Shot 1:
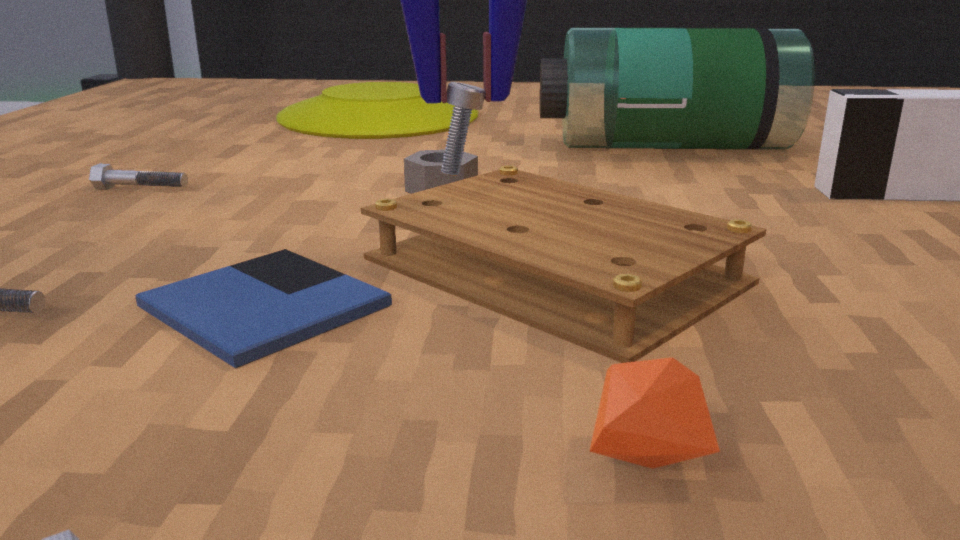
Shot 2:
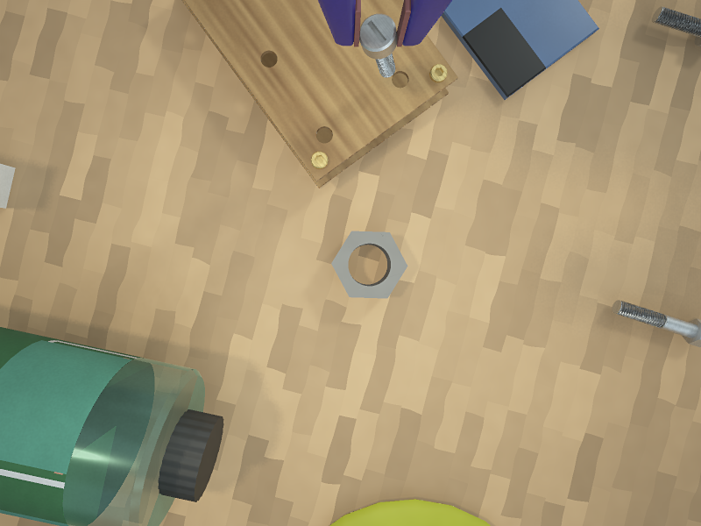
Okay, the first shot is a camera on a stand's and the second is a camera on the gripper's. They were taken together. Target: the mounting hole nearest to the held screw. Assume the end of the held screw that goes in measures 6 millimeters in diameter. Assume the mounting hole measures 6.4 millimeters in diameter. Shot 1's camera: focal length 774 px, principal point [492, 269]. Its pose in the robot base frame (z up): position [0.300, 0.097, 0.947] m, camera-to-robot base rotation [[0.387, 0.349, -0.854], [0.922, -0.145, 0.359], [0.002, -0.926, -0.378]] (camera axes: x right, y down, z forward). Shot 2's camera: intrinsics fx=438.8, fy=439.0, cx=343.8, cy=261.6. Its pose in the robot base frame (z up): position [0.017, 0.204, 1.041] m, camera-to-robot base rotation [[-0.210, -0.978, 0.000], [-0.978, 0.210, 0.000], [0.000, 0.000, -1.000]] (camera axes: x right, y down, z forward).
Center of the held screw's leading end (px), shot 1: [449, 173]
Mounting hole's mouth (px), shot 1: [432, 203]
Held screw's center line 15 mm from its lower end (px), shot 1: [459, 125]
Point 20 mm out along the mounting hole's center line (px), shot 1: [430, 139]
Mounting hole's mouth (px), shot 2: [400, 79]
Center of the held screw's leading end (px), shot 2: [387, 69]
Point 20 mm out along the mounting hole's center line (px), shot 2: [407, 54]
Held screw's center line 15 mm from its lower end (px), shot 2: [382, 50]
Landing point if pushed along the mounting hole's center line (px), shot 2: [385, 80]
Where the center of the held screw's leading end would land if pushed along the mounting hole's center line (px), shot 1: [450, 201]
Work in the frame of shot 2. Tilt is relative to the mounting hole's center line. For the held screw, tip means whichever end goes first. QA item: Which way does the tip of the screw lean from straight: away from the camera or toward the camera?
The tip leans 3.4° away from the camera.
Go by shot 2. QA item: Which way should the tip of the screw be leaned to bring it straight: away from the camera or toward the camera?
The tip should be leaned 3.4° toward the camera.
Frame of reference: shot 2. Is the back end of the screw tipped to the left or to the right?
left
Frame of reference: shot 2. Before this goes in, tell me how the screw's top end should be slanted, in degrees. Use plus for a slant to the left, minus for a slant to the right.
-11.9°
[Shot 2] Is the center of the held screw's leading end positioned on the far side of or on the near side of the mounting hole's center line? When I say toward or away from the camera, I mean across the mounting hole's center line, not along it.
Near side
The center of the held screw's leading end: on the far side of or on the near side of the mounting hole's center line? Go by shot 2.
Near side
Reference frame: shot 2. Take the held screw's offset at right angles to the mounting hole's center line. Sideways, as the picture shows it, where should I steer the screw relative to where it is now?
Further right
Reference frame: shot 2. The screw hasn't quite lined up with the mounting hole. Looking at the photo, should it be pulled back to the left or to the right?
It should be pulled back to the right.
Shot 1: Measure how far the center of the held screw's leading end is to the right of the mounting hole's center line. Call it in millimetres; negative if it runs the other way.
6
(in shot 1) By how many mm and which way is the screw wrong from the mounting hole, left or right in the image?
6 mm right
